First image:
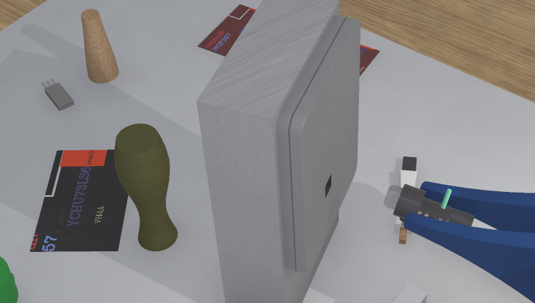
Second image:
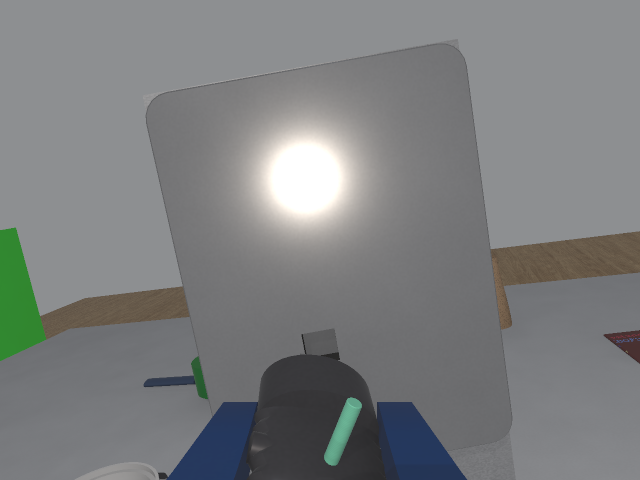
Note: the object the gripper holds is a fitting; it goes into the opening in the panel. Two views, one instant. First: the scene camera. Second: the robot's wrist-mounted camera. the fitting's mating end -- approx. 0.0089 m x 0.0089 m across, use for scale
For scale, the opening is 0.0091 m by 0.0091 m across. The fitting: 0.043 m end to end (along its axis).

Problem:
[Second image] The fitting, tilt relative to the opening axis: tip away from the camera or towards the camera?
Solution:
Towards
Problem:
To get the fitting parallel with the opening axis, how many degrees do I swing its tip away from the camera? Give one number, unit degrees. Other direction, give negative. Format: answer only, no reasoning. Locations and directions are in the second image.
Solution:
+9
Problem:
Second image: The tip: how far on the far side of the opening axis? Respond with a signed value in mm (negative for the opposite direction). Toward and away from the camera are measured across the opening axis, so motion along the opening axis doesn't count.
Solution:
-6.3
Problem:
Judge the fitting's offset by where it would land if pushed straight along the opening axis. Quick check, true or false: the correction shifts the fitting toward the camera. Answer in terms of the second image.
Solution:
False
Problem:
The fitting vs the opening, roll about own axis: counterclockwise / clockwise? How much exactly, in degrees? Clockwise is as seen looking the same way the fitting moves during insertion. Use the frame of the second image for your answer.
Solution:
29 degrees clockwise
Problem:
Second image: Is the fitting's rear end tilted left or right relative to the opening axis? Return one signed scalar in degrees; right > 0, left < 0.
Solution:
+1
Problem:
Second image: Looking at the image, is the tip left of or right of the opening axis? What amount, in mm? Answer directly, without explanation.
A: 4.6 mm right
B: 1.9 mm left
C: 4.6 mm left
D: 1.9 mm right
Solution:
B
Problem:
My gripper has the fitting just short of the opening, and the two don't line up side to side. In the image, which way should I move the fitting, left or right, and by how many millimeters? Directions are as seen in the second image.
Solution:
Right, 1.9 mm
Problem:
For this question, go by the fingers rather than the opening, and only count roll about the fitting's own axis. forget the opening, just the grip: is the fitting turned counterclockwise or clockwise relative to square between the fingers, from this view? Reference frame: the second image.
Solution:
clockwise
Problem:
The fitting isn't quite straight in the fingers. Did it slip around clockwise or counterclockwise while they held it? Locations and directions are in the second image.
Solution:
It slipped around clockwise, 19 degrees.
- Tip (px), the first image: (386, 194)
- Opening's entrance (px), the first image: (328, 186)
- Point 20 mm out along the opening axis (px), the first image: (366, 196)
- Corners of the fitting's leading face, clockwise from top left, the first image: (390, 185), (385, 198), (383, 203), (387, 190)
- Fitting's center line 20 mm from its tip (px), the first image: (425, 208)
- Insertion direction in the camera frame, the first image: [-0.93, -0.23, 0.30]
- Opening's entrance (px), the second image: (320, 347)
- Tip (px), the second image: (314, 372)
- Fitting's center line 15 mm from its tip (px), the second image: (318, 422)
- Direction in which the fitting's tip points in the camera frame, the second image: [-0.06, -0.29, 0.96]
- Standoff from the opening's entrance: 30.7 mm
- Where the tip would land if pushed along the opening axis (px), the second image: (312, 325)
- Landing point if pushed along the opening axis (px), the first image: (327, 179)
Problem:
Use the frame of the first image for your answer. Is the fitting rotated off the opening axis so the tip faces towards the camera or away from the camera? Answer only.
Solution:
Towards
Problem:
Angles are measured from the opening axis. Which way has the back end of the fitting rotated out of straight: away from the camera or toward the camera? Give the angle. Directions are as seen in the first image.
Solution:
Away from the camera, 7°
